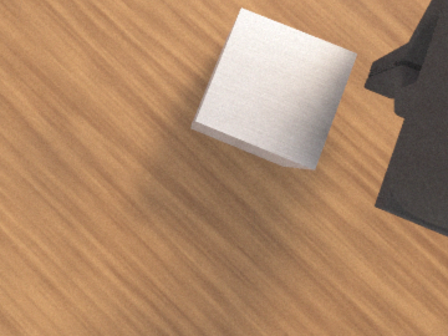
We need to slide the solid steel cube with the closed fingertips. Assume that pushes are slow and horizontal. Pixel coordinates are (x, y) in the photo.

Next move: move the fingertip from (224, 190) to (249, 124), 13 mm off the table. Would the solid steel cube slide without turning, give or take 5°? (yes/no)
yes
